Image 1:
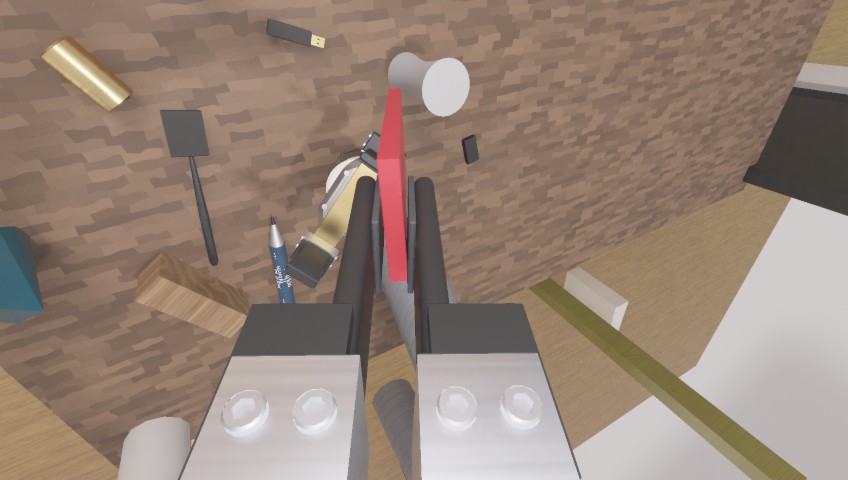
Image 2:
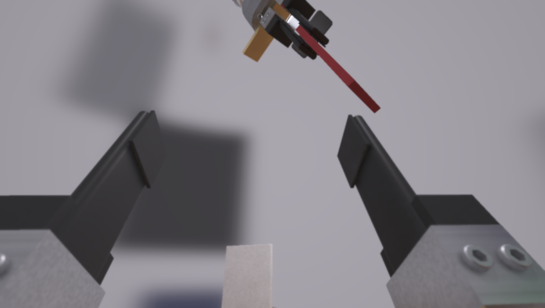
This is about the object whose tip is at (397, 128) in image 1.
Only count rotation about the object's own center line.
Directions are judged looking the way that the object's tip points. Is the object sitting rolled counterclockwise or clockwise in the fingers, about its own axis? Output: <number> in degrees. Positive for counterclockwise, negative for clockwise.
+4
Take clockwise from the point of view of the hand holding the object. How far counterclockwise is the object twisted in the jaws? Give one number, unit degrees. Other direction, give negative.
+4
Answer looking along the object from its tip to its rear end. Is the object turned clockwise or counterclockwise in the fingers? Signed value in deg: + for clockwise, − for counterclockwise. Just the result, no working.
+4
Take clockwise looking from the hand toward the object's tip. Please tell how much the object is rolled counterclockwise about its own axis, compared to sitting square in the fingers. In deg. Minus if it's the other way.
+4
